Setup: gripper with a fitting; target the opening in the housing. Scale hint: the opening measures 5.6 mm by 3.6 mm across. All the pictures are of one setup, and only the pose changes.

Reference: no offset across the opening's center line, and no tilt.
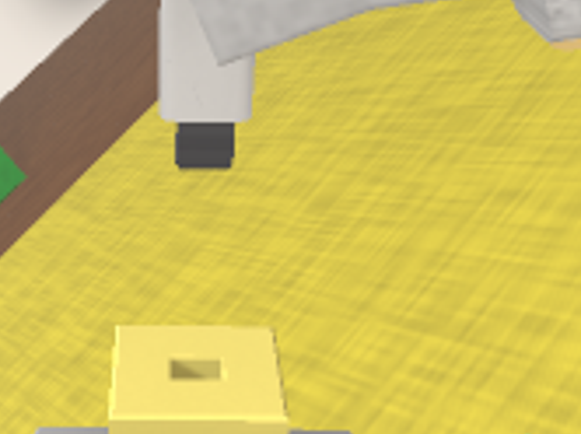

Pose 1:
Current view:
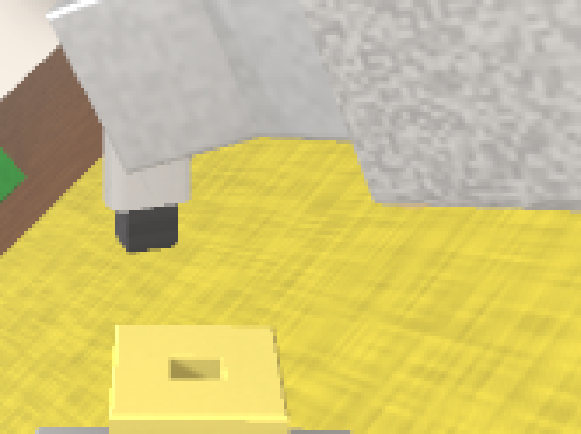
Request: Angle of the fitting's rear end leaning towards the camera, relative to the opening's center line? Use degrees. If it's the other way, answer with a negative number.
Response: -3
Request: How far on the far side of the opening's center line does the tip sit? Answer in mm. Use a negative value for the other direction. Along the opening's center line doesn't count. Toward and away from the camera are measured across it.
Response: -0.3
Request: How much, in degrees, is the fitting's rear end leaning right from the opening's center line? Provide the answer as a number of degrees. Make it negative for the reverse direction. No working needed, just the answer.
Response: 1
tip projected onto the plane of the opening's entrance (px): (147, 368)

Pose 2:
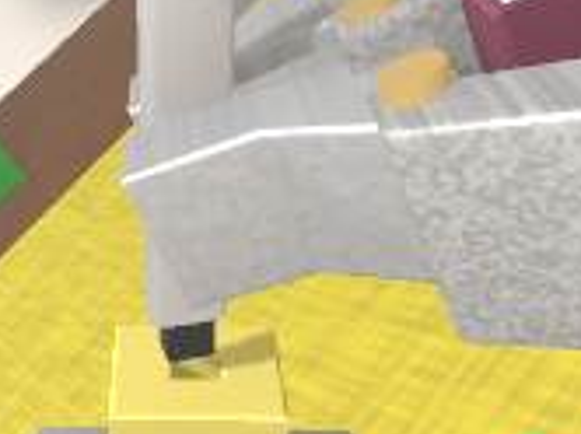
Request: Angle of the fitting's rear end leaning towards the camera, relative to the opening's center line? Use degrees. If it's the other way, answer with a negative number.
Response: 0
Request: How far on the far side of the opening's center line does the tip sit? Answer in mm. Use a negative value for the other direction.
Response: -0.5
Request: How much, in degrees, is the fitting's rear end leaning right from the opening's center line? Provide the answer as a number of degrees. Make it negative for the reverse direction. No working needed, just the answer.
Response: -1
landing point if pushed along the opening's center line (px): (186, 370)

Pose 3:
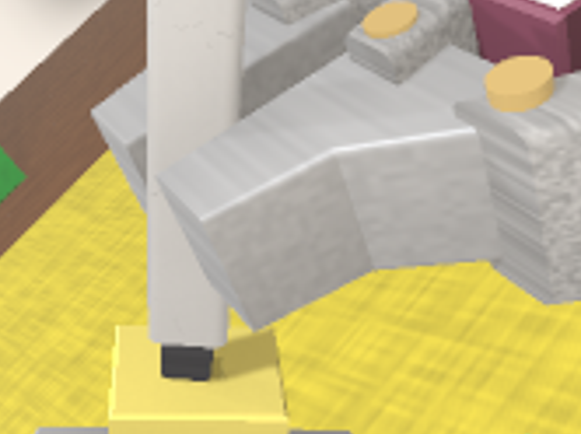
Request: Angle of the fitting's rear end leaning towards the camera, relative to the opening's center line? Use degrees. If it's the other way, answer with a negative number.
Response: 0
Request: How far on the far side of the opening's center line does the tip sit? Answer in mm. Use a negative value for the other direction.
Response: -1.0
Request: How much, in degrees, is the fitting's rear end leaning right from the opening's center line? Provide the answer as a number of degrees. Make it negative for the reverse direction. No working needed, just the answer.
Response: 0
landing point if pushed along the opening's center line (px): (187, 372)

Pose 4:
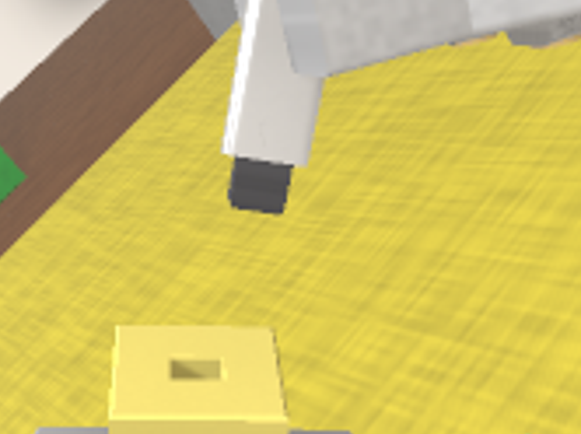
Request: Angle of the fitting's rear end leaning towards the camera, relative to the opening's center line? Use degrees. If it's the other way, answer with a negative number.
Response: -20
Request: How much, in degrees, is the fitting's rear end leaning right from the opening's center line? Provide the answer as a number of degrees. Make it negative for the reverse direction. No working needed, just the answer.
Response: 7
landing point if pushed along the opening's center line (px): (243, 367)

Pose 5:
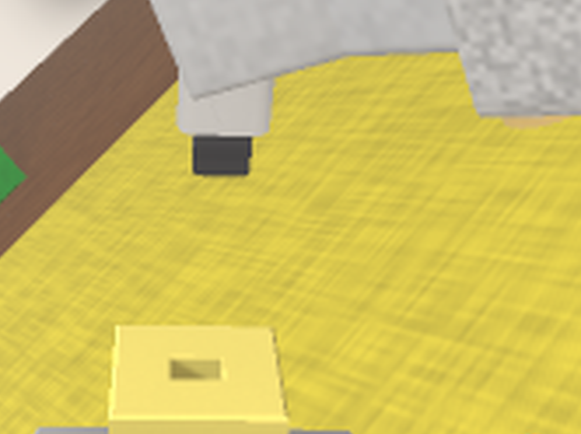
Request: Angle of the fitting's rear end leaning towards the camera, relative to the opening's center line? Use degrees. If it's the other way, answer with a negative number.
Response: 11
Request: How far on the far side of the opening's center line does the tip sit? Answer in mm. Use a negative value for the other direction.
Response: 0.1
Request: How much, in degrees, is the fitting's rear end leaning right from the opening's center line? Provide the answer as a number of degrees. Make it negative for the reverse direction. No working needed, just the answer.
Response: 1
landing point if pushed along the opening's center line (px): (211, 367)

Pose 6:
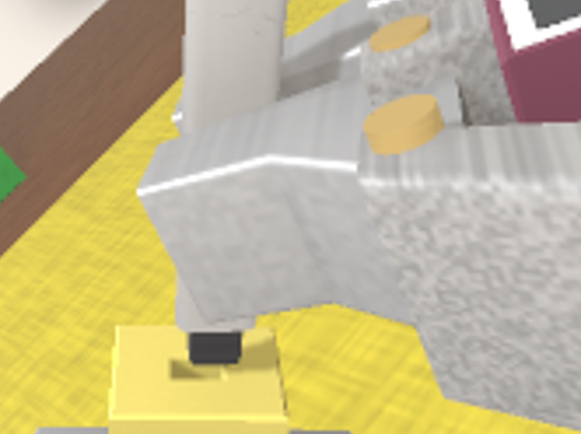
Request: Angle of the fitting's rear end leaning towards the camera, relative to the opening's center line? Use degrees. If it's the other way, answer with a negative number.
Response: 3
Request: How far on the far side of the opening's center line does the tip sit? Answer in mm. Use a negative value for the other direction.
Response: -0.4
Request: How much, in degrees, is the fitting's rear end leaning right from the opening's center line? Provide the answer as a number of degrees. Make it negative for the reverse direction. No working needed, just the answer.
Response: 1
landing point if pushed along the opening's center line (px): (212, 370)
